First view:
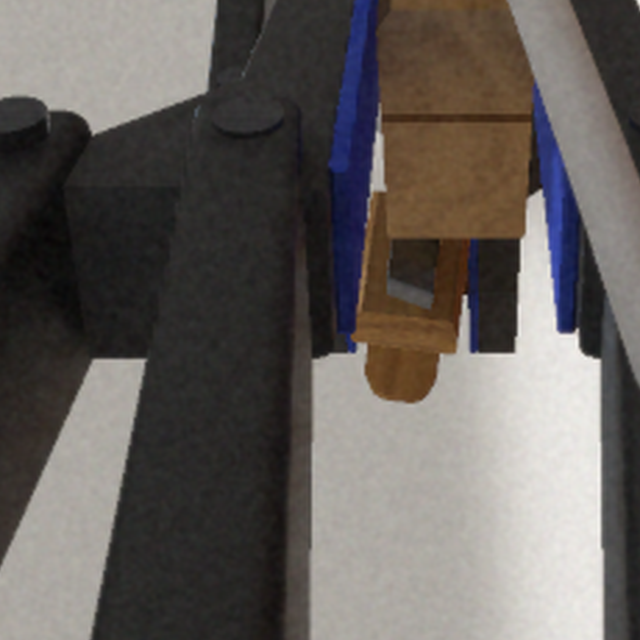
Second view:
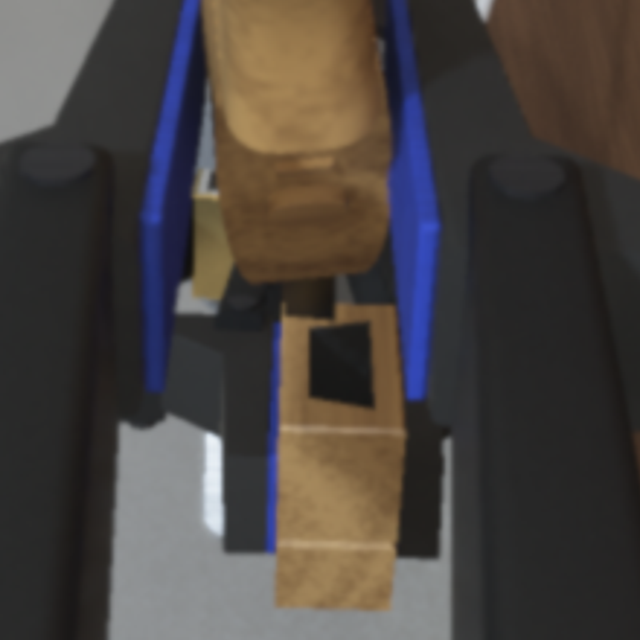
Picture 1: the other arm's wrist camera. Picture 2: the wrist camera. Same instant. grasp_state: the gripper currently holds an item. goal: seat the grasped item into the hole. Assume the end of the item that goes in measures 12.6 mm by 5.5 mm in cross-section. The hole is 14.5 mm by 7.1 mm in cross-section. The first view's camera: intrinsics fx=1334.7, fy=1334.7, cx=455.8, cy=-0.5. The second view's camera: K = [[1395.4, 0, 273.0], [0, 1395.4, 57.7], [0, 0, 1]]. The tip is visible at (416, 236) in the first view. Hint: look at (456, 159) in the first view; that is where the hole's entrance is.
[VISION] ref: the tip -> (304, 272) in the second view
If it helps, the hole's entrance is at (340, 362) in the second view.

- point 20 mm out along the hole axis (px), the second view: (347, 222)
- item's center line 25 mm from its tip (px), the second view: (298, 171)
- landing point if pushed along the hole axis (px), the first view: (414, 161)

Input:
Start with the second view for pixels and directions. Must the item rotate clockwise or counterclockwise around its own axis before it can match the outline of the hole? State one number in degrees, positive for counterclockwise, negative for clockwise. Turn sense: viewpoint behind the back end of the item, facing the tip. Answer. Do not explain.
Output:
-6

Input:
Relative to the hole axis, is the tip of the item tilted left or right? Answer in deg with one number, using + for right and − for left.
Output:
2
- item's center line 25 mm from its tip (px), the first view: (414, 265)
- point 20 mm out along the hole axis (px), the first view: (456, 272)
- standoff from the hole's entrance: 12.7 mm
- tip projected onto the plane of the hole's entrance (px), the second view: (301, 359)

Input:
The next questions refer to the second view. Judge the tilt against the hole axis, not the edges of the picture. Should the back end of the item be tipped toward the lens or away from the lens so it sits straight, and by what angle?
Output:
Away from the lens, 29°

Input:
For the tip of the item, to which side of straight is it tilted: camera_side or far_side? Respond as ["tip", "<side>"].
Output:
["tip", "far_side"]
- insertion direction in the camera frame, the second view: [-0.01, 0.87, 0.50]
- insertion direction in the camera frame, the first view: [0.00, -0.74, -0.67]

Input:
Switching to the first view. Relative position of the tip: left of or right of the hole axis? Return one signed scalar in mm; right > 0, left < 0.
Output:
-4.5

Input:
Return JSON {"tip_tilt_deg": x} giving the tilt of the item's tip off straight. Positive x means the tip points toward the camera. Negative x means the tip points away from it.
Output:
{"tip_tilt_deg": 29}

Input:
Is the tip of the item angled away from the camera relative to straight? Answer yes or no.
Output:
no
